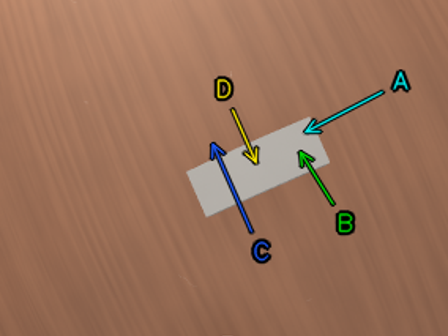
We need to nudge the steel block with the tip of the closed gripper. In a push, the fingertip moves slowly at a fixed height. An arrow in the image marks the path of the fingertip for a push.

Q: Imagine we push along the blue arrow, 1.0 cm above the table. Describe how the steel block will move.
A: It slides, and turns clockwise by about 55° (seen from above).

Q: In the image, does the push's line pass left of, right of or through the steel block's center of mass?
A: Left of it

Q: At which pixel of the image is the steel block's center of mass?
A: (258, 167)

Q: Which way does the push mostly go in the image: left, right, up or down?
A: up
